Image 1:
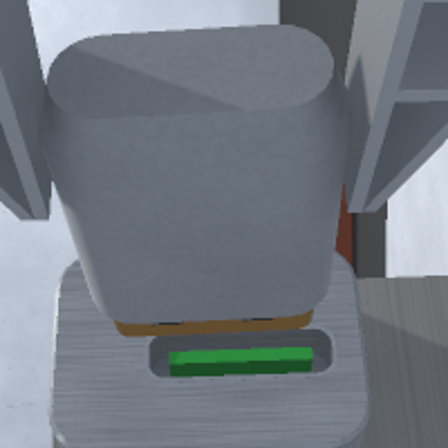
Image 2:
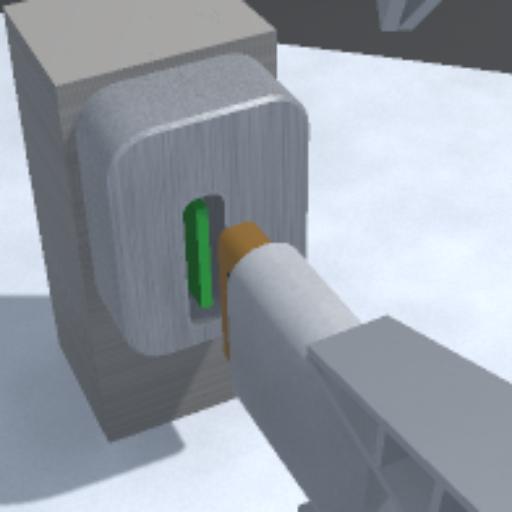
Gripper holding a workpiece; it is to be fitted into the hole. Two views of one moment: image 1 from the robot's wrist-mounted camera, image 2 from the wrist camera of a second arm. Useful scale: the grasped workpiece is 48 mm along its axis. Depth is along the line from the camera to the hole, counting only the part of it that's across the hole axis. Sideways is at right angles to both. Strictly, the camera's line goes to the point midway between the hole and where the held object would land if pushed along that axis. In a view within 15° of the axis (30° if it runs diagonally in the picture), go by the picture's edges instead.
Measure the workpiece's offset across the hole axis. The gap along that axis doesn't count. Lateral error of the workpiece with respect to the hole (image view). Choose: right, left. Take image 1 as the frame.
Left
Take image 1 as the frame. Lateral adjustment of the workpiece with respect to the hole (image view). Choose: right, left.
Right
